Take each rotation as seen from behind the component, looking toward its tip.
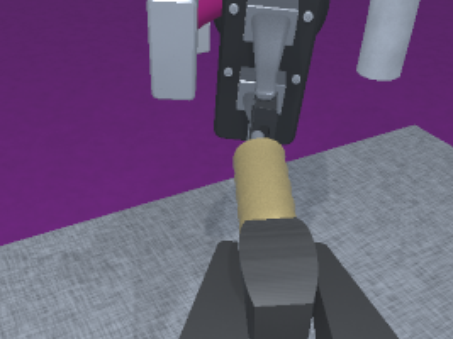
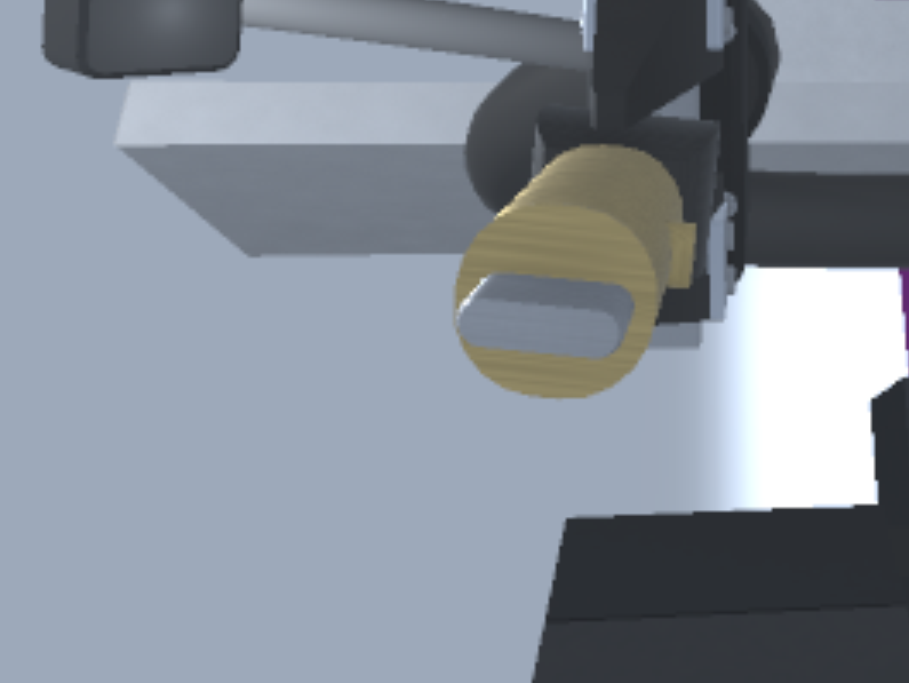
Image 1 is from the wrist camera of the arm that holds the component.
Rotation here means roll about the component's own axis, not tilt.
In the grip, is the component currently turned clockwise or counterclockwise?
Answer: Counterclockwise
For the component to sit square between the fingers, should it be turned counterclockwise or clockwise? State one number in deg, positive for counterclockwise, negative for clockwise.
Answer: -7
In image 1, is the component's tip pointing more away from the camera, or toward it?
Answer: Away
